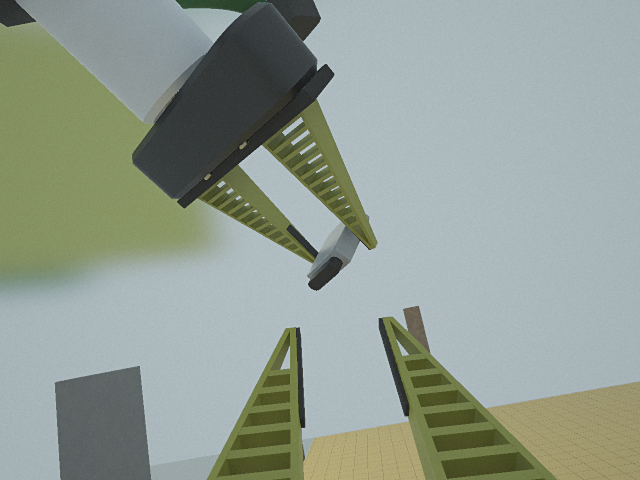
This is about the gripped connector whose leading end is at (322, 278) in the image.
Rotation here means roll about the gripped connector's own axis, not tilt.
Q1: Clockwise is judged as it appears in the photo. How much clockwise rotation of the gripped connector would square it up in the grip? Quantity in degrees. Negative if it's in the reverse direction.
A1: 17
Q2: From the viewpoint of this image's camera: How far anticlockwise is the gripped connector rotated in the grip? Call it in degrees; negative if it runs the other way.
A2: 17
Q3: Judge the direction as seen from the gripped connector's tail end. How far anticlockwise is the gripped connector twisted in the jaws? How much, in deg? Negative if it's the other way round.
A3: -17
